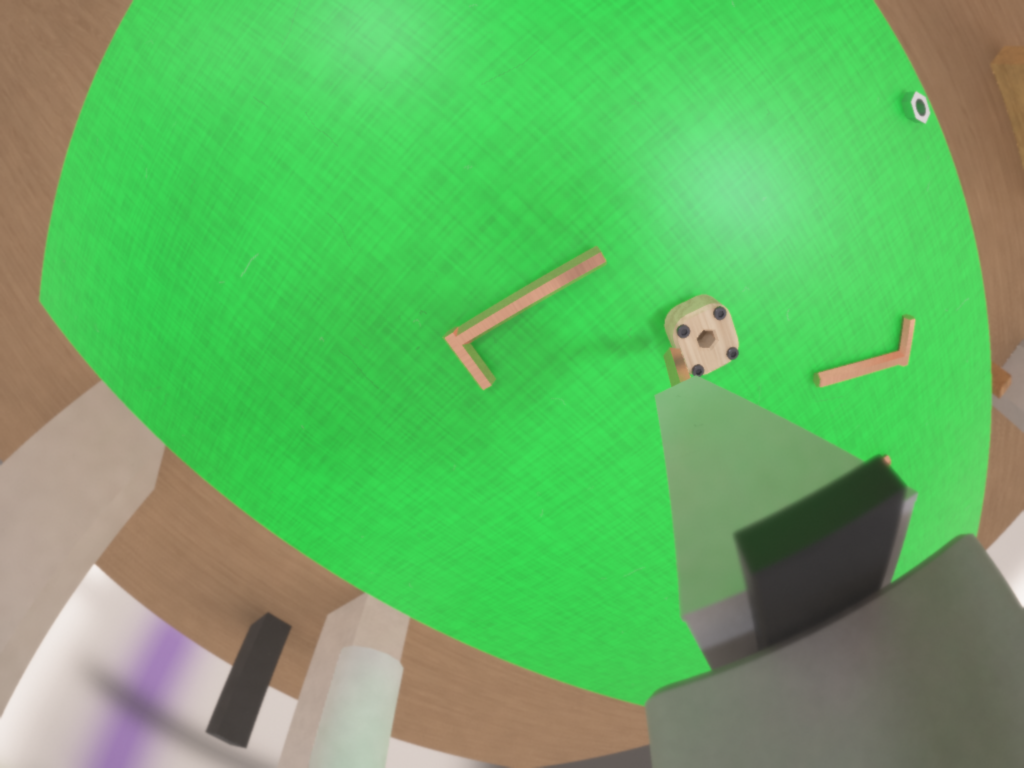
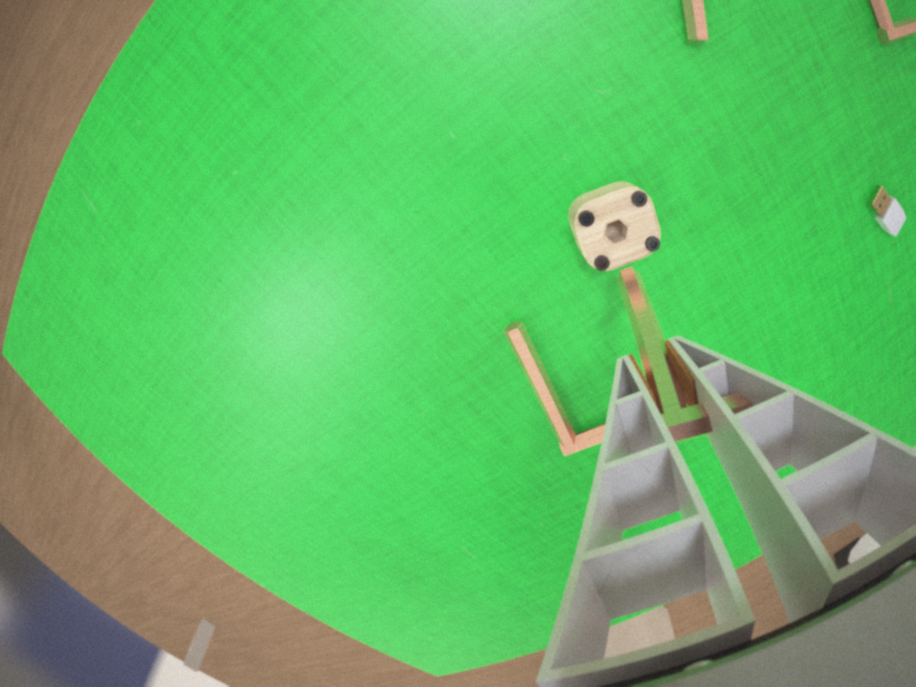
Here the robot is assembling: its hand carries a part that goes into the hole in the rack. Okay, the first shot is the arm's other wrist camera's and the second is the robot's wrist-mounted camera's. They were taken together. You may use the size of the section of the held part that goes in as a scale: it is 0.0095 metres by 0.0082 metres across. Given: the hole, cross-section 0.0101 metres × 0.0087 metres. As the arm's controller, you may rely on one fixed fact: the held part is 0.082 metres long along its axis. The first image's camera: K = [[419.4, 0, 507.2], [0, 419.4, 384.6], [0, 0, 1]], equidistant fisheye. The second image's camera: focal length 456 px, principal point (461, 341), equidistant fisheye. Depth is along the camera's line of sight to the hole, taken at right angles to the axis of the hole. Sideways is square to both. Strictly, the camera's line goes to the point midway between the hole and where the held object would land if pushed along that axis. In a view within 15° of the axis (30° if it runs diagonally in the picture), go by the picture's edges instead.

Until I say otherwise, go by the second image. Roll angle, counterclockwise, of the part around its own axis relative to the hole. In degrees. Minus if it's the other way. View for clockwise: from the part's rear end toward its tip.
0

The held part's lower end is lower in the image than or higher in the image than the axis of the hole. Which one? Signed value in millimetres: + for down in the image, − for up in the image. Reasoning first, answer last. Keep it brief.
Tip at (628, 276), hole at (617, 232)
Gap along the axis ≈ 2.2 mm
Pushed straight in, it lands at (626, 274)
Its miss has a component of 41.4 px down in the image
Scale that way ≈ 2.41 px/mm
Offset = 41.4 / 2.41 = 17.2 mm
So: 17.2

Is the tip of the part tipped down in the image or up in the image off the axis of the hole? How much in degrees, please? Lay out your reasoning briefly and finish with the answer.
Tip at (628, 276)
50 mm back along its center line: (656, 360)
If it were straight, that would be at (672, 334)
The difference has a component of 27.9 px down in the image
At about 2.9 px/mm, that's 27.9 / 2.9 = 9.6 mm
Its rear end leans asin(9.6 / 50) = 11° that way, so its tip points up in the image
So: Up, 11°
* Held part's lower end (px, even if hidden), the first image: (673, 356)
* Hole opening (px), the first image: (707, 340)
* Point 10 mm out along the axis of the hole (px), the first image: (715, 349)
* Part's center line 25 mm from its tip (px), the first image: (680, 379)
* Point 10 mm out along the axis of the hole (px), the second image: (624, 239)
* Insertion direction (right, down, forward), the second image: [0.04, -0.48, 0.88]
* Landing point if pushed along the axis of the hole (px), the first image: (671, 354)
